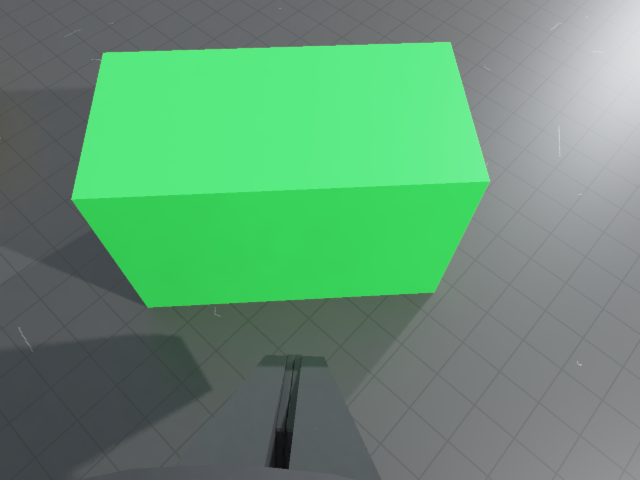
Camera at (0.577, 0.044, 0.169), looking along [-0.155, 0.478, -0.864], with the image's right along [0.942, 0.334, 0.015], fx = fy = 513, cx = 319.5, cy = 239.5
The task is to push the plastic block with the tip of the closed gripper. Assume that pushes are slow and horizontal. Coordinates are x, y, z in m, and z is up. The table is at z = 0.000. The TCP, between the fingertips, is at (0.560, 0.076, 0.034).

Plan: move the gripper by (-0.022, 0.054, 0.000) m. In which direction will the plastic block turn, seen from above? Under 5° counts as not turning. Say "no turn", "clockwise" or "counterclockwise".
no turn
